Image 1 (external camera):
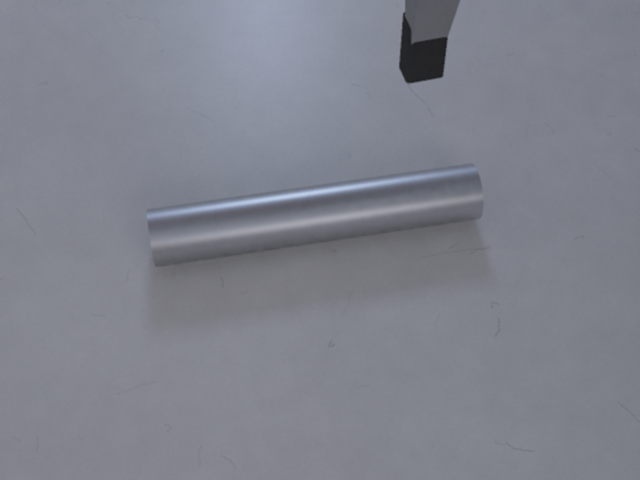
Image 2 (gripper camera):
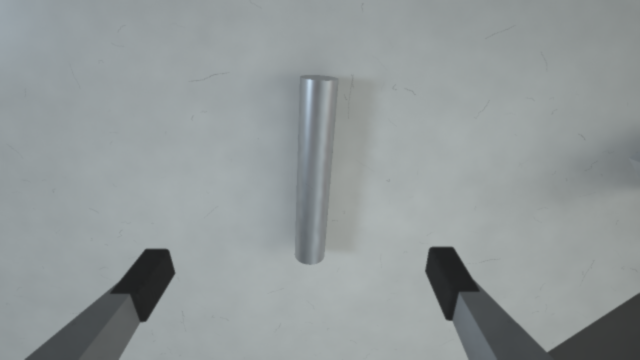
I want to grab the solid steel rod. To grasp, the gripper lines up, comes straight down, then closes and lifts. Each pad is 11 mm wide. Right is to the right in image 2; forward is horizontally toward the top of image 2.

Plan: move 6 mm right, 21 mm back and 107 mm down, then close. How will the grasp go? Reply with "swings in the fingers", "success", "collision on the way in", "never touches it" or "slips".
never touches it

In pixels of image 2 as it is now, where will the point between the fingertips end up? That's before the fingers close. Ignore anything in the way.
(317, 187)

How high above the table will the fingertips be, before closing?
39 mm
